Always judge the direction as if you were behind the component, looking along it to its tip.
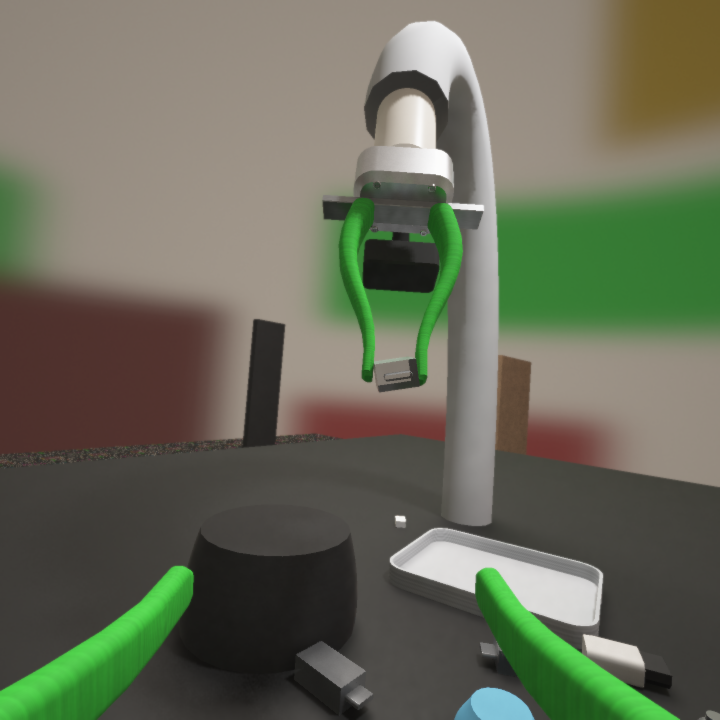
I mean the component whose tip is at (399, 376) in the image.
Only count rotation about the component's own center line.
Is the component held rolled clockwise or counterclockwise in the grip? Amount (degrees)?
13° clockwise
